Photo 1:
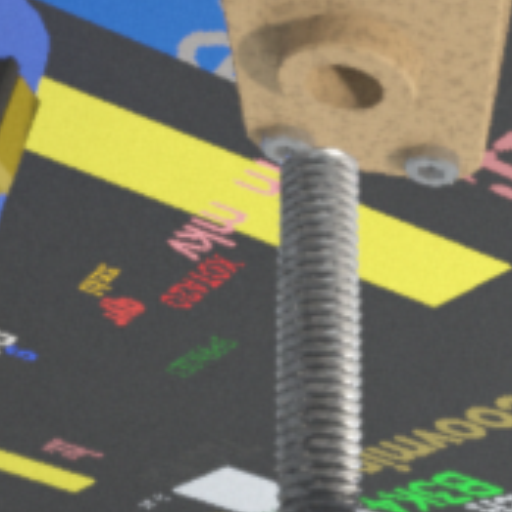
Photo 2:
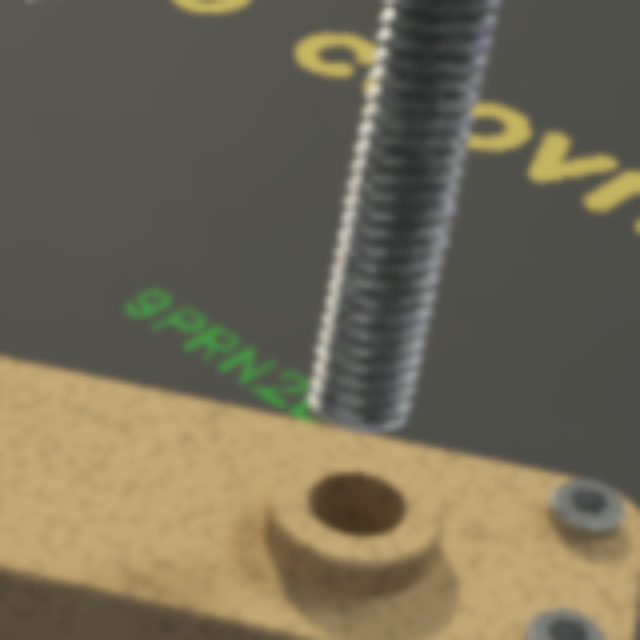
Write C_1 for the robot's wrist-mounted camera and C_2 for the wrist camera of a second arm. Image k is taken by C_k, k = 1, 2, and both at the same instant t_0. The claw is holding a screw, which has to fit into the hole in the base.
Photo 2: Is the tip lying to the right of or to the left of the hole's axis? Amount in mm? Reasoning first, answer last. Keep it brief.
Tip at [357, 411], hole at [356, 504]
Gap along the axis ≈ 9.8 mm
Pushed straight in, it lands at [340, 505]
Its miss has a component of 16.1 px to the left
Scale that way ≈ 12.19 px/mm
Offset = 16.1 / 12.19 = 1.3 mm
Answer: 1.3 mm left

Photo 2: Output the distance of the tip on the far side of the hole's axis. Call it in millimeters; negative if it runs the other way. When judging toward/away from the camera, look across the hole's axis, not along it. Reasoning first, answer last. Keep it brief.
Photo 2: tip at [357, 411], hole at [356, 504]
Photo 1: tip at [318, 164], hole at [344, 88]
Let g be the gap along the axis, d the offset away from photo 2's camera, and s the offset to the right in photo 2
s ≈ -1.3 mm
In photo 2 it looks 7.2 mm out along the axis: 0.77 g + 0.64 d = 7.2
In photo 1 it looks -0.8 mm across the axis (right is positive): 0.98 d + 0.21 s = -0.8
Solving: g = 9.8 mm, d = -0.5 mm
Answer: -0.5

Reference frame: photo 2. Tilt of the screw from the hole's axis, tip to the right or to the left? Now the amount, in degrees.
1° left

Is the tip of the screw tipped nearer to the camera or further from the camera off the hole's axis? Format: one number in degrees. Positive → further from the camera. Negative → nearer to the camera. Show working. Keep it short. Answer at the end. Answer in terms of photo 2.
Tip at [357, 411]
30 mm back along its center line: [437, 26]
If it were straight, that would be at [423, 57]
The difference has a component of 40.9 px further from the camera
At about 6.89 px/mm, that's 40.9 / 6.89 = 5.9 mm
Its tail end leans asin(5.9 / 30) = 11° that way, so its tip points nearer to the camera
Answer: -11
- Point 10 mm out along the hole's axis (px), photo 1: [324, 173]
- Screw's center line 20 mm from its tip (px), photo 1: [318, 351]
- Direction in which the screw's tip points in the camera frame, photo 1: [0.03, -0.95, 0.32]
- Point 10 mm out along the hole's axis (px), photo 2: [375, 408]
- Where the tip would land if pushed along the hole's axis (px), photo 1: [337, 80]

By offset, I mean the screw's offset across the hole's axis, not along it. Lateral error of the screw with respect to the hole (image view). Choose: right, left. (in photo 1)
Left

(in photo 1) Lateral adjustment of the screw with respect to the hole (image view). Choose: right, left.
Right
